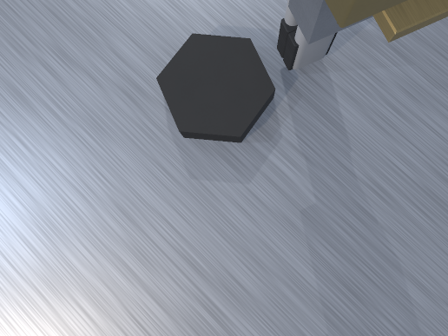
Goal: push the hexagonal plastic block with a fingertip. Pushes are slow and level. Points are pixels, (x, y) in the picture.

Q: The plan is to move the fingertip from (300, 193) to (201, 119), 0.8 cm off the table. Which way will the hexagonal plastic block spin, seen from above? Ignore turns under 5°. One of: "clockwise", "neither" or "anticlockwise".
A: clockwise

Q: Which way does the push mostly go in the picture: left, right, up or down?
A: left
